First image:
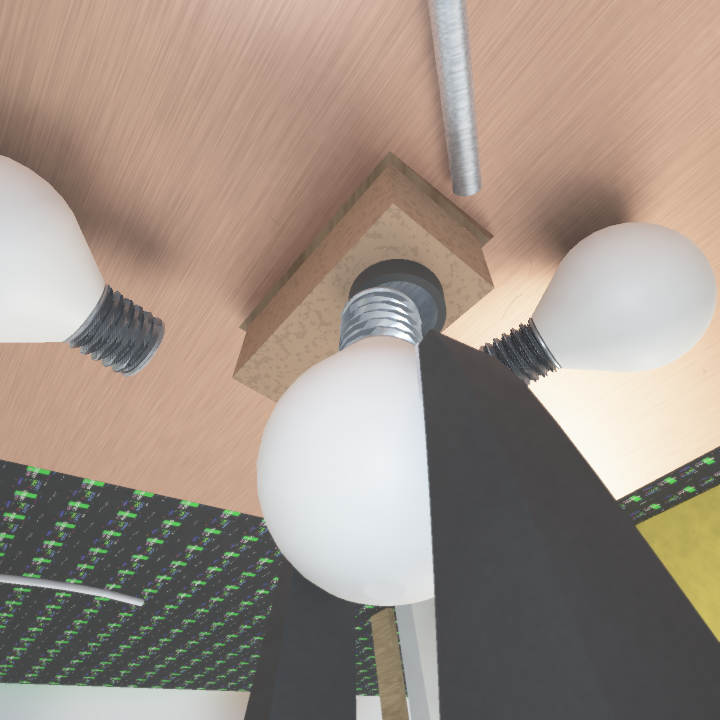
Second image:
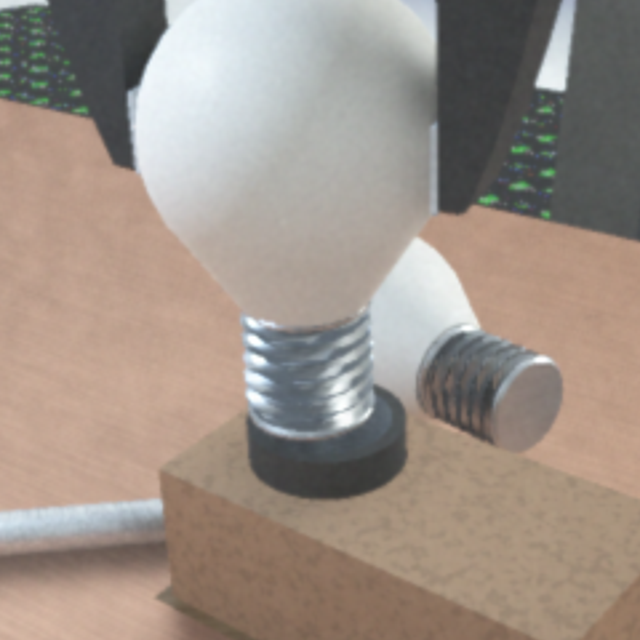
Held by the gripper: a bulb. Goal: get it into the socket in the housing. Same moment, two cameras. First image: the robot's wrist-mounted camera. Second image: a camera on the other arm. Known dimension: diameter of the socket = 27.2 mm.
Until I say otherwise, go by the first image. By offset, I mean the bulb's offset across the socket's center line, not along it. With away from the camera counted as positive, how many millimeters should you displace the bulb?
3.4 mm
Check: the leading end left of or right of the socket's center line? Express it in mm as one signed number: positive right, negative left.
-5.4
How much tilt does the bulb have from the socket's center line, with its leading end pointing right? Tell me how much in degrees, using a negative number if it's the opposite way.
0
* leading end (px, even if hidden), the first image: (380, 318)
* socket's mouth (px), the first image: (396, 316)
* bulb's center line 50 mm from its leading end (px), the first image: (382, 436)
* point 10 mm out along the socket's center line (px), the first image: (397, 334)
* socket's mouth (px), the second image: (325, 417)
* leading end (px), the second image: (310, 408)
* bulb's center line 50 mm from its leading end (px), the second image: (298, 179)
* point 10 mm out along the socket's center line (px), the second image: (323, 375)
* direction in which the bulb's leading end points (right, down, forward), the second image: [0.09, 0.88, 0.47]
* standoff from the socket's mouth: 5.8 mm
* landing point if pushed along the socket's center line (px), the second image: (311, 432)
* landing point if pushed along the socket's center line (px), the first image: (380, 308)
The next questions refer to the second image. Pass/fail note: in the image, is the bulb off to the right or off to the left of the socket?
Off to the left
